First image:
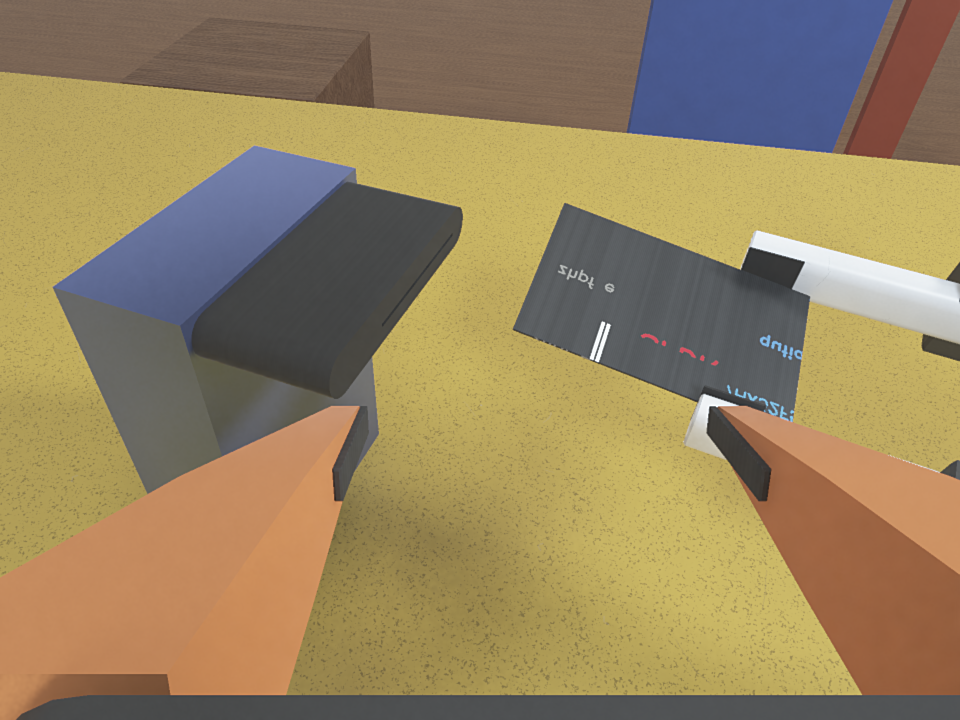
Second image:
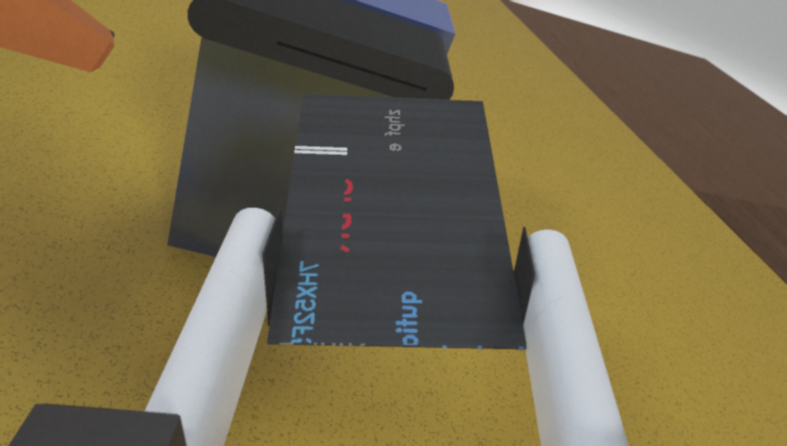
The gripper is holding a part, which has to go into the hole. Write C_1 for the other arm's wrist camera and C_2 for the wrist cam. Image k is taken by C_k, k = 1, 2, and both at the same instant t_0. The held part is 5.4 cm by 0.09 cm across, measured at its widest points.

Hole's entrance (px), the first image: (420, 276)
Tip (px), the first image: (539, 262)
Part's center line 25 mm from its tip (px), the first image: (614, 291)
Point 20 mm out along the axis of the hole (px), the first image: (478, 291)
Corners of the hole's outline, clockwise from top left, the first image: (451, 234), (451, 237), (383, 325), (383, 321)
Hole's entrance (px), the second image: (353, 66)
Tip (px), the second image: (393, 98)
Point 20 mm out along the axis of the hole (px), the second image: (350, 89)
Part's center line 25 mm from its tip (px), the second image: (394, 153)
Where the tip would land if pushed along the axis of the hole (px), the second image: (392, 56)
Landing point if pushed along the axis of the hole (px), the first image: (434, 236)
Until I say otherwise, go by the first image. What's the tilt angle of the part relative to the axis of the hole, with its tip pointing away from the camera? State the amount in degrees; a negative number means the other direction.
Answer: -10
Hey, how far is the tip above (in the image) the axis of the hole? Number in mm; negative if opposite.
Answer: 13.3
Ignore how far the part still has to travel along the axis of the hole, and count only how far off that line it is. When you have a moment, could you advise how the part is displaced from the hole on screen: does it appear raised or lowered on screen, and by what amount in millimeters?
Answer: Raised, 13.3 mm
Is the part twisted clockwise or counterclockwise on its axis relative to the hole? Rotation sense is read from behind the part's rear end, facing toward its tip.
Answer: Counterclockwise
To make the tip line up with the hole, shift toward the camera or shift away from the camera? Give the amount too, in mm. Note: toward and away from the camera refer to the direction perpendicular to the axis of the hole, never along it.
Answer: 4.7 mm toward
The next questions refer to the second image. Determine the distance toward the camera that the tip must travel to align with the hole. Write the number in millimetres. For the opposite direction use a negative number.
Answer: -4.5
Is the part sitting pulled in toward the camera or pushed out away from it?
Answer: Pulled in toward the camera, 4.5 mm.
